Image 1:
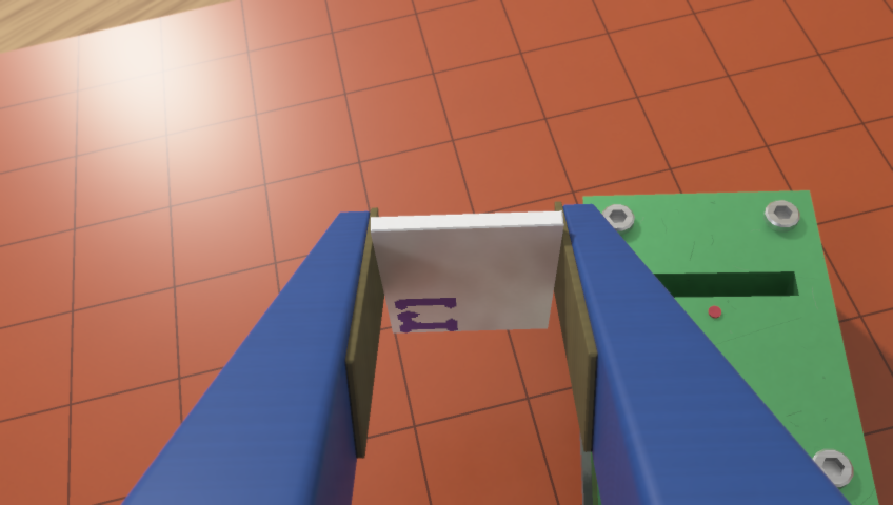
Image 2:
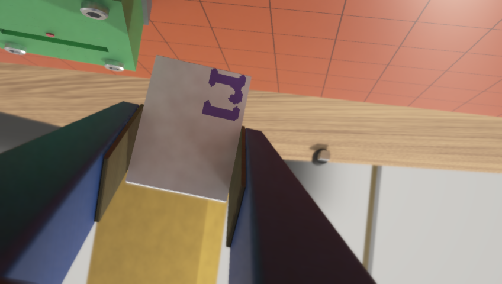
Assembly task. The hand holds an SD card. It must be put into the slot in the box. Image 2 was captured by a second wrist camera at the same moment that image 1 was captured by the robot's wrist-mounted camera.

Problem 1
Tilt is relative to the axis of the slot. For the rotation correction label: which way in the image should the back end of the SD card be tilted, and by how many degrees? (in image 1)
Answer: Left, 4°
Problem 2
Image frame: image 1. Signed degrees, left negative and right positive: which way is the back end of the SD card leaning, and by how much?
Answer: +4°
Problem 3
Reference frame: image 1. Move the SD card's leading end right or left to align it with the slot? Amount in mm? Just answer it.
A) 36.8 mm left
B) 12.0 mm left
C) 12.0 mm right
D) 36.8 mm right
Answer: D
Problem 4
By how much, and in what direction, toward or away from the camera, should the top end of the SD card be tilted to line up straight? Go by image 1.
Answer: 4° away from the camera
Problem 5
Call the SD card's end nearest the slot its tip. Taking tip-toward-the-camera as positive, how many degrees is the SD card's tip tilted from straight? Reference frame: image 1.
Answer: -4 degrees
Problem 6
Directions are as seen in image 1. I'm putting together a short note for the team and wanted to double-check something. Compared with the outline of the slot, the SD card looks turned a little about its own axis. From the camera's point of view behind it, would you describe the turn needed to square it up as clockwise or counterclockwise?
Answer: Clockwise
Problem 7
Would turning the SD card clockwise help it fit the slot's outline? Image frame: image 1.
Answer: Yes.
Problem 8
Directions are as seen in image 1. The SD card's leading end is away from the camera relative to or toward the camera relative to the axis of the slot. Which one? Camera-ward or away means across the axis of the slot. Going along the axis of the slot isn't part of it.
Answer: toward
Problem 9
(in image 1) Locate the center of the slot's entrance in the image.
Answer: [710, 284]
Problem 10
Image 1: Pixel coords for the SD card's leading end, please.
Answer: [470, 325]
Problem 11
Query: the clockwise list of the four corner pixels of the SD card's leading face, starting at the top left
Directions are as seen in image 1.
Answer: [393, 321], [546, 316], [547, 329], [393, 333]
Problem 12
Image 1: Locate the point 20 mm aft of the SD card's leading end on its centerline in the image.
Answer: [468, 265]
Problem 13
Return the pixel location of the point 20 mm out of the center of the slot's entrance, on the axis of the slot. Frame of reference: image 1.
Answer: [731, 211]
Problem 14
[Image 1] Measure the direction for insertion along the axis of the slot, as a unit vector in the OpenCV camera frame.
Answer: [0.10, 0.54, 0.84]
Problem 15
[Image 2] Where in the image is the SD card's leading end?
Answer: [204, 66]
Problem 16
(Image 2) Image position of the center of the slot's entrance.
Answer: [54, 40]
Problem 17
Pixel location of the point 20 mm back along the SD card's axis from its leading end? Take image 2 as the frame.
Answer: [187, 143]
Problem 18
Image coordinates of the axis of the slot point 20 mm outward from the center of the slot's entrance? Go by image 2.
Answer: [39, 117]
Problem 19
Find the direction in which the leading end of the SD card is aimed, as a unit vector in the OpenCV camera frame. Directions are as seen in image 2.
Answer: [0.18, -0.96, 0.21]
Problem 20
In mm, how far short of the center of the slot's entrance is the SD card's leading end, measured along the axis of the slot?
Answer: 2.1 mm
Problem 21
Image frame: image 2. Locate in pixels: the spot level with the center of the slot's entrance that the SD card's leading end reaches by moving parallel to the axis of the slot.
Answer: [205, 58]
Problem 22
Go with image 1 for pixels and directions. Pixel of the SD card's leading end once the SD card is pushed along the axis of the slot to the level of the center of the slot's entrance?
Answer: [471, 331]
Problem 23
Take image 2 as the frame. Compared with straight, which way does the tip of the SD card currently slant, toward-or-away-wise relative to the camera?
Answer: Away from the camera
